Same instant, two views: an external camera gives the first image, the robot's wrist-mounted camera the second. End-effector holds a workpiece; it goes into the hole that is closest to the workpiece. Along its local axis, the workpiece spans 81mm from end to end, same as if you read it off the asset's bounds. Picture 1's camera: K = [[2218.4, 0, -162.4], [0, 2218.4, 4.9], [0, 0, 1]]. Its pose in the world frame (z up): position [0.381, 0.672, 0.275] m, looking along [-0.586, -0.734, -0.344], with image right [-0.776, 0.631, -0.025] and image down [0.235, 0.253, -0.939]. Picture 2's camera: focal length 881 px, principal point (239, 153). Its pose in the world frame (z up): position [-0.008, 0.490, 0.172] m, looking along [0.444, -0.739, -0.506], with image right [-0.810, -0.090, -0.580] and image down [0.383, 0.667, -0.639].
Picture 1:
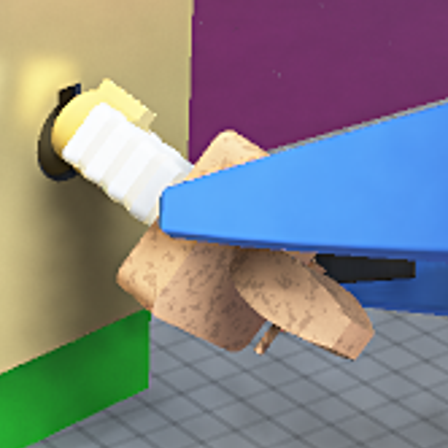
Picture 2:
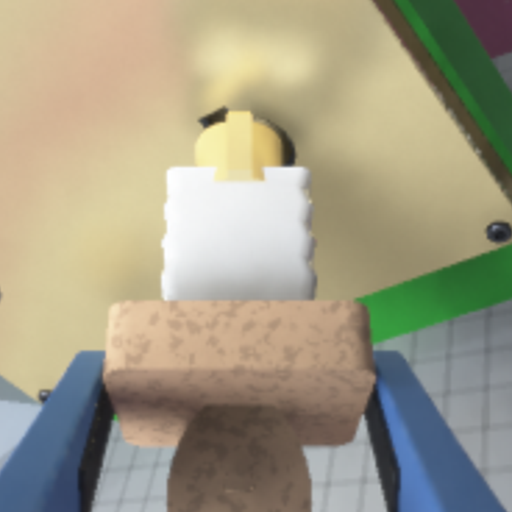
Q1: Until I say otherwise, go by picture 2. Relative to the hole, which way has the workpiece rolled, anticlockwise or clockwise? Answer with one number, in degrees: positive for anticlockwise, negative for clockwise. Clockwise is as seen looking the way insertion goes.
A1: -36

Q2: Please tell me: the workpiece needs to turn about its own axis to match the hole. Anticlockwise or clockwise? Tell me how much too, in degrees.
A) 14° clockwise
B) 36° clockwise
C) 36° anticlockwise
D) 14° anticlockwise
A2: C

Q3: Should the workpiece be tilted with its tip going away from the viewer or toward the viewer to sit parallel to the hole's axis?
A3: Away

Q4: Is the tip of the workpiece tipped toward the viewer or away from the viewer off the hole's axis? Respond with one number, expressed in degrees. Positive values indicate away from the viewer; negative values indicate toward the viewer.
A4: -13

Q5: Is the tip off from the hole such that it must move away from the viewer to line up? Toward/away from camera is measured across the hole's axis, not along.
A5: Yes

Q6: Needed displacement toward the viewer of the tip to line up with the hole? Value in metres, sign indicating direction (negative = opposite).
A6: -0.004
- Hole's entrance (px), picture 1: (69, 139)
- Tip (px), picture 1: (80, 122)
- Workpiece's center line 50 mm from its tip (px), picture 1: (241, 251)
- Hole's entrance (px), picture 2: (247, 153)
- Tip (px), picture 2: (239, 144)
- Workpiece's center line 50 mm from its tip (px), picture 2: (239, 395)
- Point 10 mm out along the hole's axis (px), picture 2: (243, 188)
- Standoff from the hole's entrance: 0.002 m
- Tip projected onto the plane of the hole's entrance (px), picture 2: (240, 137)
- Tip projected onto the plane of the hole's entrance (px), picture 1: (73, 119)
